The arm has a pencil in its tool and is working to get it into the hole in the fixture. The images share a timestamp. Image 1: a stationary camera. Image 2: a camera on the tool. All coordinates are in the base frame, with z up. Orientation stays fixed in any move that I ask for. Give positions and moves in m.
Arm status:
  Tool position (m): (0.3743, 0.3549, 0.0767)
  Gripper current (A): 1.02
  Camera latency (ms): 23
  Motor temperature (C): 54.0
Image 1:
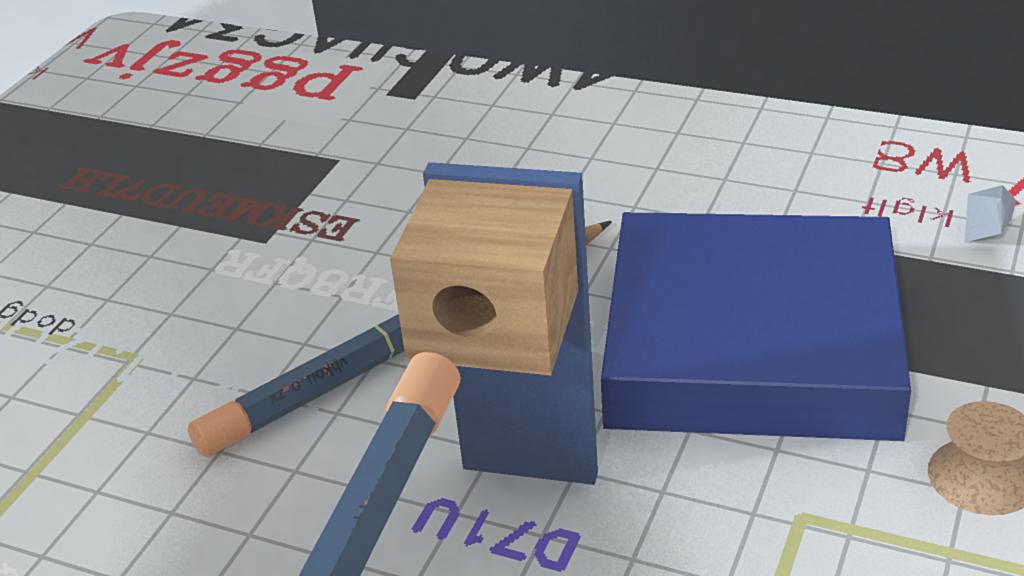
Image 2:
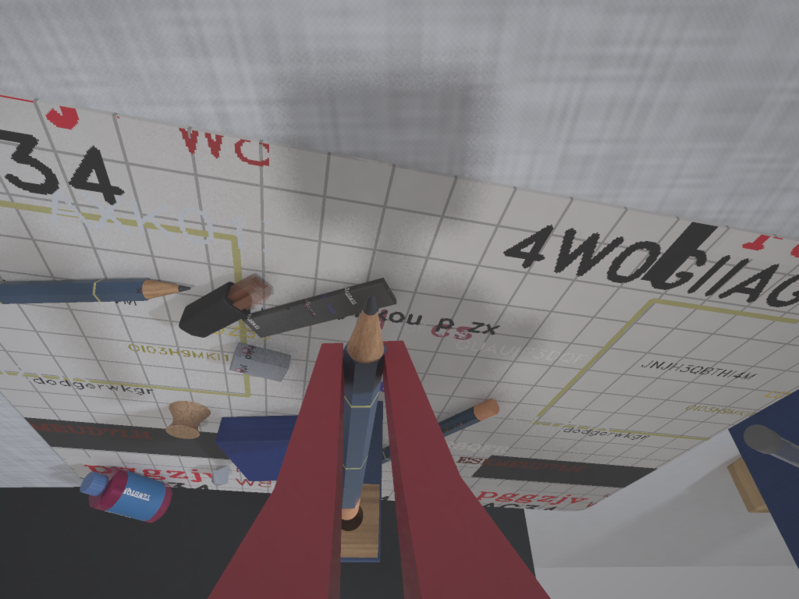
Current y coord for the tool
0.3549 m
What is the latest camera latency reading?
23 ms
